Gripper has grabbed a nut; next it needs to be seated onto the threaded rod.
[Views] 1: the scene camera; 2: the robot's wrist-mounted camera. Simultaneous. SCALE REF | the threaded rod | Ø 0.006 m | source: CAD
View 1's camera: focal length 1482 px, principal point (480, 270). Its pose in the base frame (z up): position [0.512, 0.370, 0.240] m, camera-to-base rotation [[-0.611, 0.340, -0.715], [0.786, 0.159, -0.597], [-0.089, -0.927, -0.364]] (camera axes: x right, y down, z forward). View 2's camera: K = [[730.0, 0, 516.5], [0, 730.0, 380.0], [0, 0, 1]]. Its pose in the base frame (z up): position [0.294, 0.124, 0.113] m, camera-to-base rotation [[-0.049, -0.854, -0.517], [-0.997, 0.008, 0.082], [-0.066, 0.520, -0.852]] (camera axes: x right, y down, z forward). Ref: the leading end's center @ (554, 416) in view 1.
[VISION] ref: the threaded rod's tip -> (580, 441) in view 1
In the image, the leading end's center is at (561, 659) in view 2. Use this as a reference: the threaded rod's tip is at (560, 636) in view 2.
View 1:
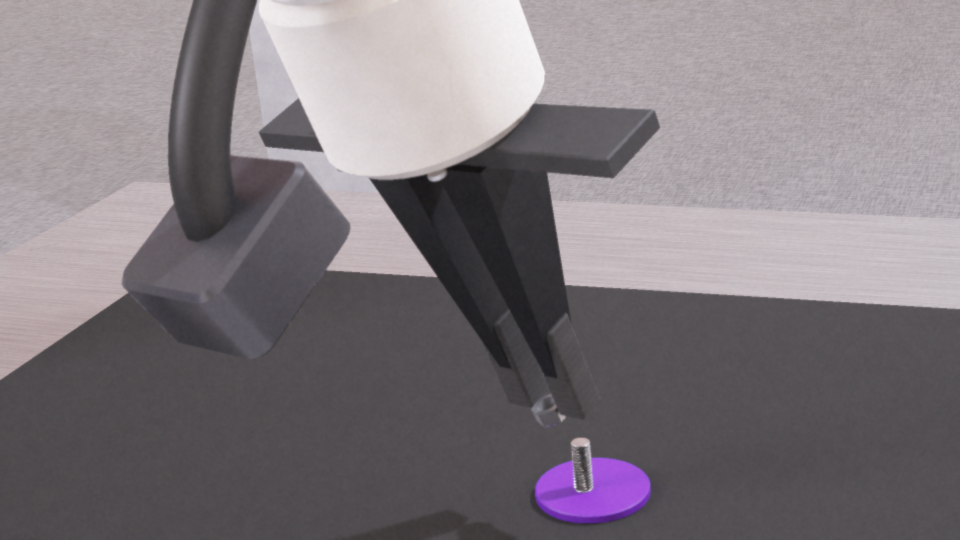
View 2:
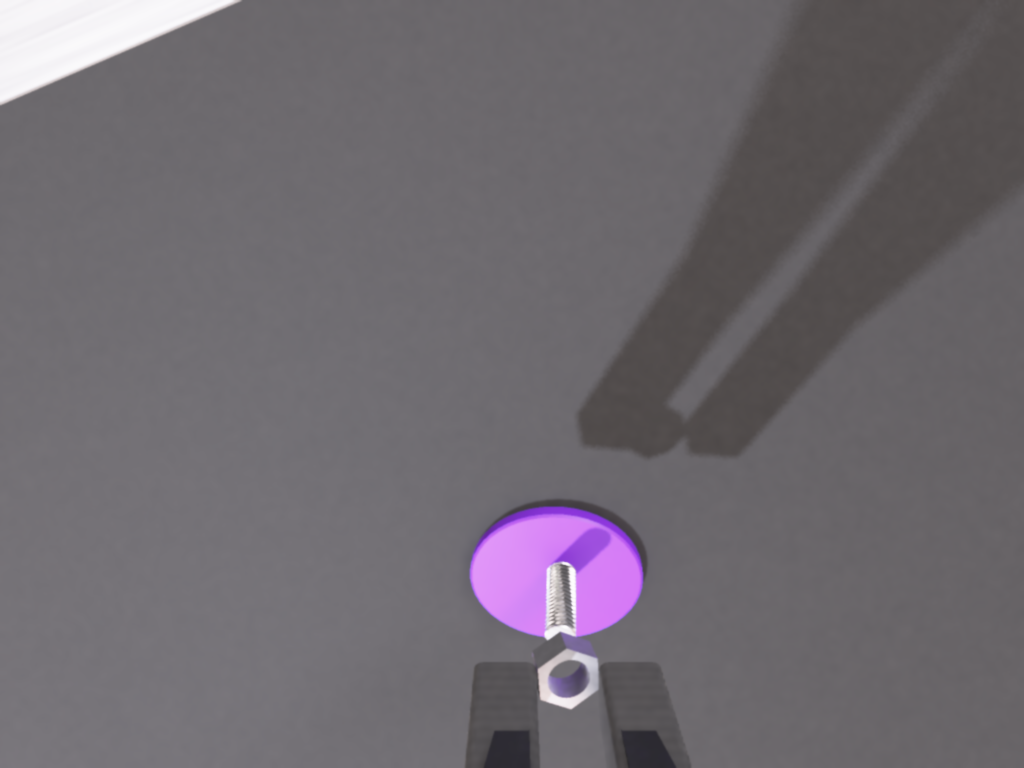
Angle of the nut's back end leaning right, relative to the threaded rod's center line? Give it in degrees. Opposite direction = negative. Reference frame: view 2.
13

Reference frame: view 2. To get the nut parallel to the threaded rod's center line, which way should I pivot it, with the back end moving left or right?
left

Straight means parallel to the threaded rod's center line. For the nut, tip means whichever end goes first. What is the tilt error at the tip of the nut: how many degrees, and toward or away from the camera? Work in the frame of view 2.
17° away from the camera

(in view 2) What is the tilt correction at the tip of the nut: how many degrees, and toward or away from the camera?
17° toward the camera

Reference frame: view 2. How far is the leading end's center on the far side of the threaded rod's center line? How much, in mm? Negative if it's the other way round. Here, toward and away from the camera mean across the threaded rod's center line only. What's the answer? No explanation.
-11

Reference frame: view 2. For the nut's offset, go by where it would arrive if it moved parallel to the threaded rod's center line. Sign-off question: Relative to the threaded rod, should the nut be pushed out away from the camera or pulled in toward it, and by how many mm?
Out away from the camera, 11 mm
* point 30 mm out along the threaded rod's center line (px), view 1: (574, 354)
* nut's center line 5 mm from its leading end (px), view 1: (547, 403)
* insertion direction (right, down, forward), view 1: [0.09, 0.93, 0.36]
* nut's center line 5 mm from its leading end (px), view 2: (568, 678)
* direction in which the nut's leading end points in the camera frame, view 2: [-0.16, -0.24, 0.96]
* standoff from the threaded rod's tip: 14 mm
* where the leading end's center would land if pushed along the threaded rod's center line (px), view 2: (562, 594)
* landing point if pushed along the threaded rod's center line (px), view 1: (557, 457)
